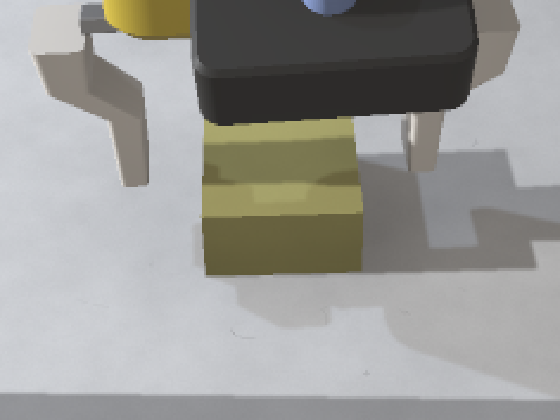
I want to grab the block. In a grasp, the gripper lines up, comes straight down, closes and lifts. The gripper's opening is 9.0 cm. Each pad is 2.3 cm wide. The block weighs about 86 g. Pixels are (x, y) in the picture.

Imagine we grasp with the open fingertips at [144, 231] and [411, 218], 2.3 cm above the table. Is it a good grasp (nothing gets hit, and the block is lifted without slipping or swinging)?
Yes
